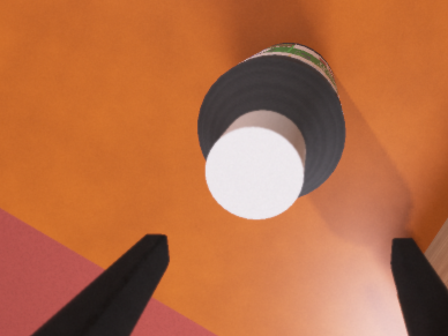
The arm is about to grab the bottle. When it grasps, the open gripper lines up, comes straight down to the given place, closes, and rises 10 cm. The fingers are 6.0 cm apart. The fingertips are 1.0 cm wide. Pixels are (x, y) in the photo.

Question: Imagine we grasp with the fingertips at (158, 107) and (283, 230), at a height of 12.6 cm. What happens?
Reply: A finger catches its edge, and pushes it aside.
